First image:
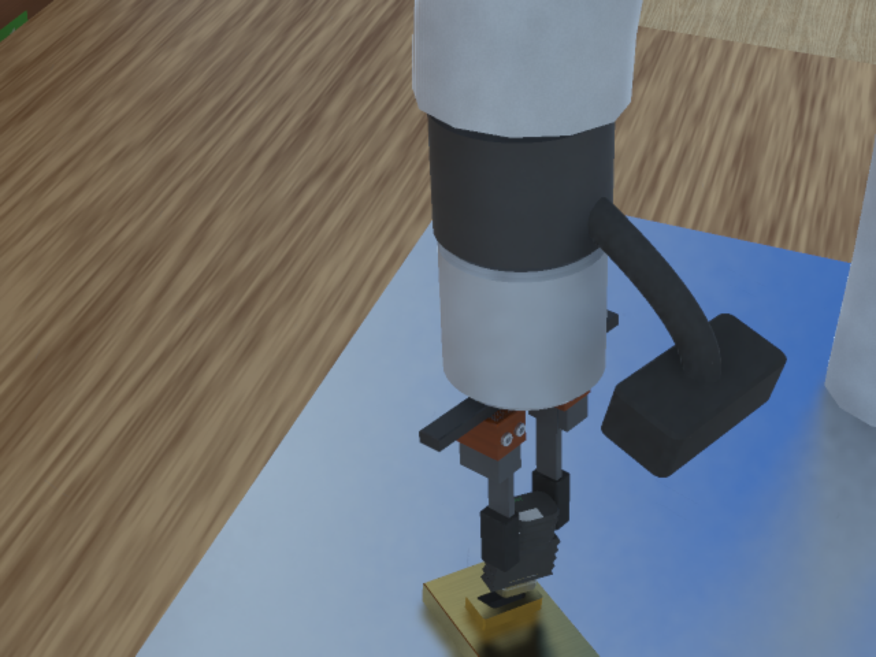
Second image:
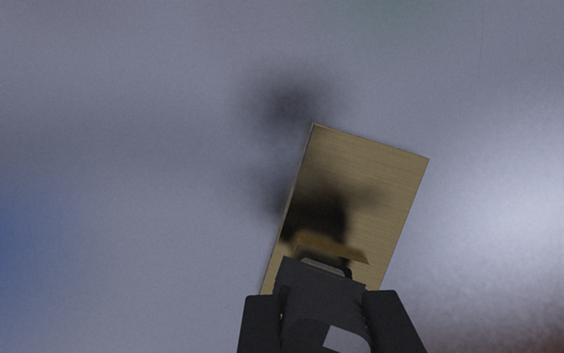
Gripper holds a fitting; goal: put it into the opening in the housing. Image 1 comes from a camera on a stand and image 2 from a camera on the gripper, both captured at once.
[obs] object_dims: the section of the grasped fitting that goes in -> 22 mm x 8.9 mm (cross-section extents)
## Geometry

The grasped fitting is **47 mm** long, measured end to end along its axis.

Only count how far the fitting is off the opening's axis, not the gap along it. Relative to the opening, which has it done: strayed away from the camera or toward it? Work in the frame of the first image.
away
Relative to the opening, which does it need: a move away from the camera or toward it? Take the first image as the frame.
toward
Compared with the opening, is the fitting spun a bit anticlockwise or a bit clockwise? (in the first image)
clockwise
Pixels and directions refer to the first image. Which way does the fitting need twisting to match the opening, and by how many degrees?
Counterclockwise, 2°
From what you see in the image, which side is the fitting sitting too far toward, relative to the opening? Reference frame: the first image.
The right
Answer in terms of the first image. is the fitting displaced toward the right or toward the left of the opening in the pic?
toward the right
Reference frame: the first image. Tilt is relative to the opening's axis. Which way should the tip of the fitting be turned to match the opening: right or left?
Right
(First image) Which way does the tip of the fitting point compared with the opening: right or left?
Left
